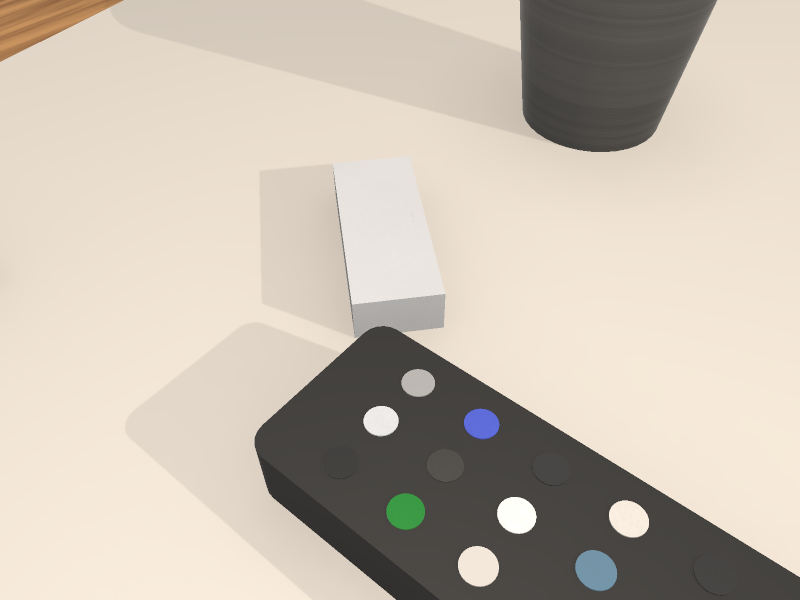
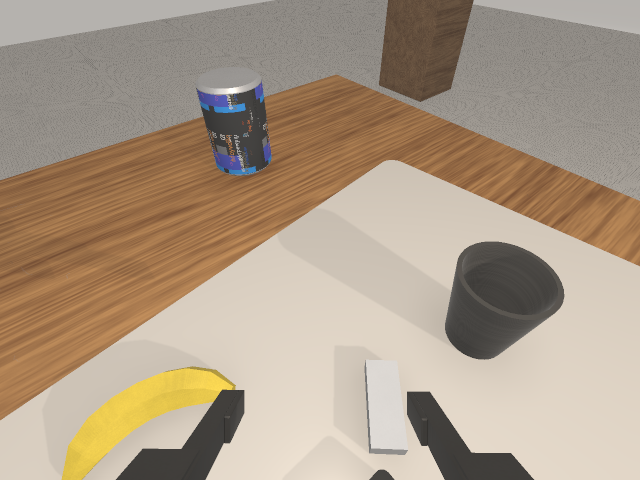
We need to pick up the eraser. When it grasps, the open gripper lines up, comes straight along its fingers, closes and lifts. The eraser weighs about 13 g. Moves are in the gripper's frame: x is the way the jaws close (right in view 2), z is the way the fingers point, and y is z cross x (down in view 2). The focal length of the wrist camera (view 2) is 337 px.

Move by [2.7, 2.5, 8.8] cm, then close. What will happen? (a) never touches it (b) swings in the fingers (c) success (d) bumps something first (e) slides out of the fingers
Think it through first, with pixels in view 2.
Open fingertips: [314, 376] and [414, 377]
Their height above the table: 1.8 cm
Way in: clear.
Between the pads: nothing. They close 0.3 cm short of it.
Answer: a
